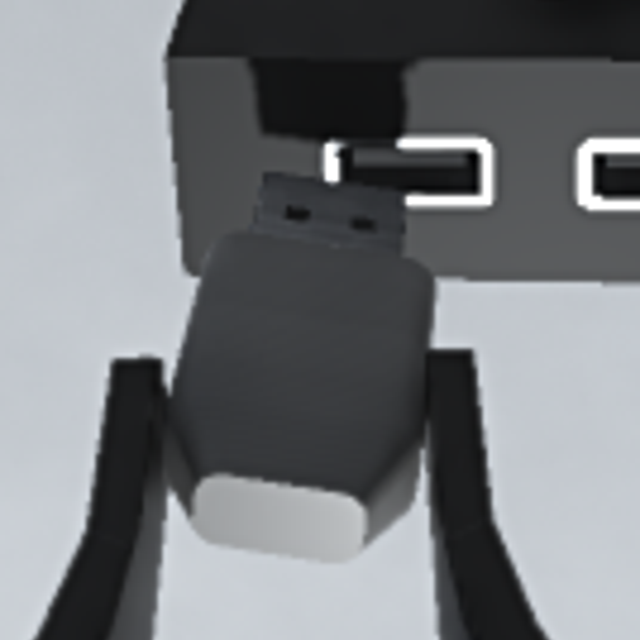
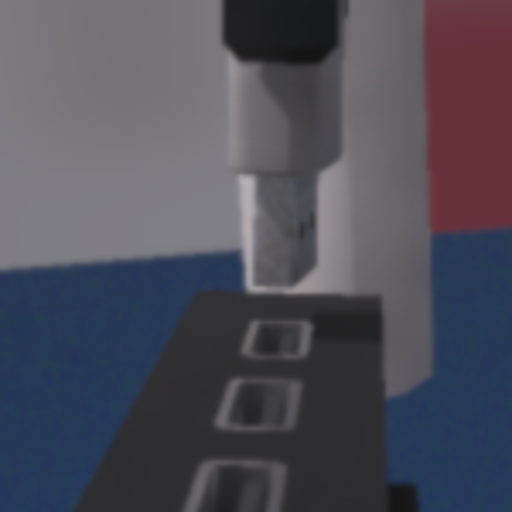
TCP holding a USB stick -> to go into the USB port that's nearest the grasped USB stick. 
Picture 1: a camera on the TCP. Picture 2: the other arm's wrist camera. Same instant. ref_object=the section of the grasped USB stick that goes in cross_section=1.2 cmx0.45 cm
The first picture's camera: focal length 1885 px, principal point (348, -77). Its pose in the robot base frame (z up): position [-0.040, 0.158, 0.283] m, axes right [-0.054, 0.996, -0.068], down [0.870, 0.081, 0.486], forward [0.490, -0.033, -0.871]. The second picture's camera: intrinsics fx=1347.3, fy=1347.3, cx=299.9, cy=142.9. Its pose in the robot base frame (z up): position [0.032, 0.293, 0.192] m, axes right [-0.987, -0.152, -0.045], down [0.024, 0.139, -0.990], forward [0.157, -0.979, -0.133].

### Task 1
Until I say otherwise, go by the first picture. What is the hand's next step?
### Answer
Roll the USB stick 9.1° anticlockwise, as seen from its rear end. Shift the USB stick 5.9 mm to the right. Then push it straight in.

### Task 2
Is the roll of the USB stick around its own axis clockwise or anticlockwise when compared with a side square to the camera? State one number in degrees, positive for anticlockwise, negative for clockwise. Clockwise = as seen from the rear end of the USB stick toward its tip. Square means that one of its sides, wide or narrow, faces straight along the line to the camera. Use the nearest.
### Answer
1.6

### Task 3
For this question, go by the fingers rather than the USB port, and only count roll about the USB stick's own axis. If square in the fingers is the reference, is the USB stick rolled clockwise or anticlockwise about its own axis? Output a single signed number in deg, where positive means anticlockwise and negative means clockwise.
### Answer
-8.1

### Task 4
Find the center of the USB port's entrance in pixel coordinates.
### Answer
(409, 172)

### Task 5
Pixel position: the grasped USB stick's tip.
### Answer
(334, 202)

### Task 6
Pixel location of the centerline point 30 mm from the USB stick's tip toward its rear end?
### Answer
(290, 451)

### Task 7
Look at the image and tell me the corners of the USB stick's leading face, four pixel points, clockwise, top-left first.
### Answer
(265, 168), (409, 190), (402, 235), (259, 213)

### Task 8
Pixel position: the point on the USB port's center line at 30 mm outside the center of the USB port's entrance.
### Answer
(386, 405)

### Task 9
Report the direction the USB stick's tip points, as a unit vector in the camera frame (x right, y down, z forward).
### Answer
[0.09, -0.44, 0.90]

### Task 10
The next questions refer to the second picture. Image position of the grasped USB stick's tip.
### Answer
(286, 276)

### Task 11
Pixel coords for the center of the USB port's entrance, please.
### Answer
(277, 338)

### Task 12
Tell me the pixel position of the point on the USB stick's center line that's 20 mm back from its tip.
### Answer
(288, 91)

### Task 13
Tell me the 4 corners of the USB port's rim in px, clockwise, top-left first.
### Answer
(259, 322), (304, 323), (298, 355), (248, 354)

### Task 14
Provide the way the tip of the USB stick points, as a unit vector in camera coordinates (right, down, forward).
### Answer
[-0.01, 0.99, 0.11]

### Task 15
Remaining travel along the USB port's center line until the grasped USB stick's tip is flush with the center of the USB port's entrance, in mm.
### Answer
5.2 mm

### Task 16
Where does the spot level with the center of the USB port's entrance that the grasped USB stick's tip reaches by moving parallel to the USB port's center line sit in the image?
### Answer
(285, 323)

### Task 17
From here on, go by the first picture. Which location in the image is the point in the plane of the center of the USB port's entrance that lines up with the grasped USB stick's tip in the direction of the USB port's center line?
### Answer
(339, 167)
